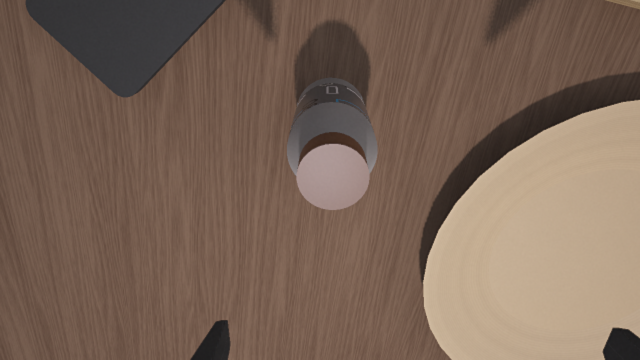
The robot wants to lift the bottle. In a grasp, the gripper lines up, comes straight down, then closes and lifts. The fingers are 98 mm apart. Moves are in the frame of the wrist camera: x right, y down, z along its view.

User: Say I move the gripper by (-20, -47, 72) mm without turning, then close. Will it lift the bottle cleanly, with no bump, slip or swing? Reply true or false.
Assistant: true
